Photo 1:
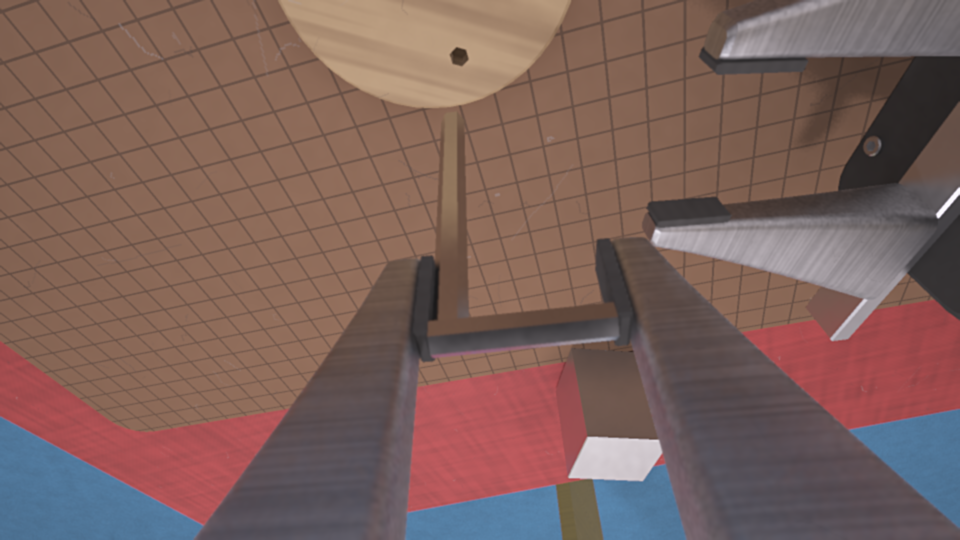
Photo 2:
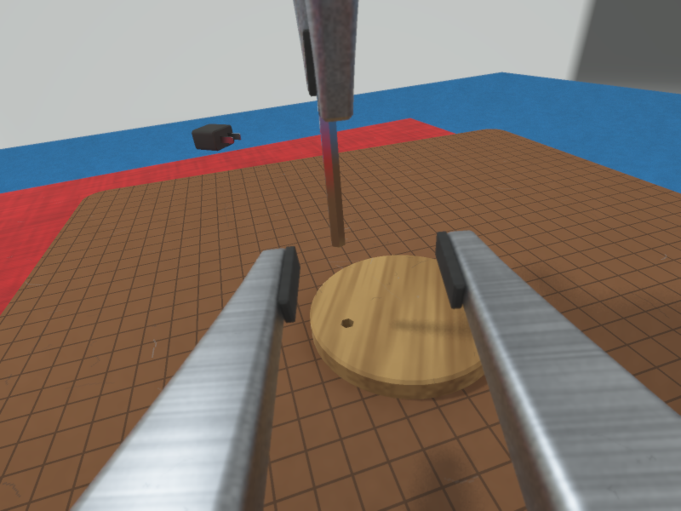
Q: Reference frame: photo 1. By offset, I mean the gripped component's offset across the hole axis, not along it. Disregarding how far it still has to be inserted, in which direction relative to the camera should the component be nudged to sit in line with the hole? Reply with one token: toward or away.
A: toward
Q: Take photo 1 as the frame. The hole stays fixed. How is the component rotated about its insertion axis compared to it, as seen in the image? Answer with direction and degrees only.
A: counterclockwise 22 degrees
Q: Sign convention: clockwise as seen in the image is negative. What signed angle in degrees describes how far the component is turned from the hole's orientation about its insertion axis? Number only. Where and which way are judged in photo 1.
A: 22
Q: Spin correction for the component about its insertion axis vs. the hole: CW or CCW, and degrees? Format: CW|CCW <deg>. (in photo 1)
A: CW 22
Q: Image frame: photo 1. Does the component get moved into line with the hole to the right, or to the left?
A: right
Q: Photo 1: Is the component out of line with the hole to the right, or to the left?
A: left
